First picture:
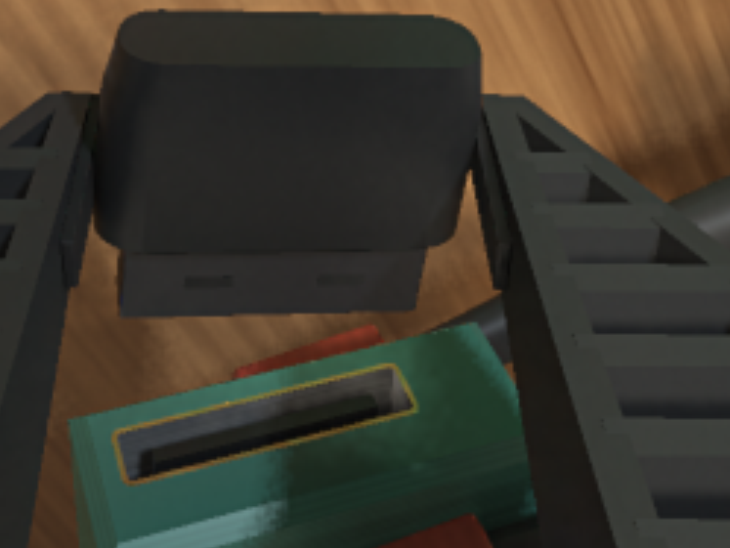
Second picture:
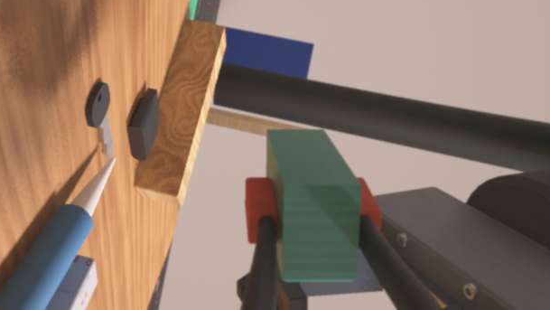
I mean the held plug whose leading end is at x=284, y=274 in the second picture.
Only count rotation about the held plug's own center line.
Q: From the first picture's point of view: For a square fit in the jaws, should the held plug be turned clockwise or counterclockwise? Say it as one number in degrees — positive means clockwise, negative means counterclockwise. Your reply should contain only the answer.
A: 9
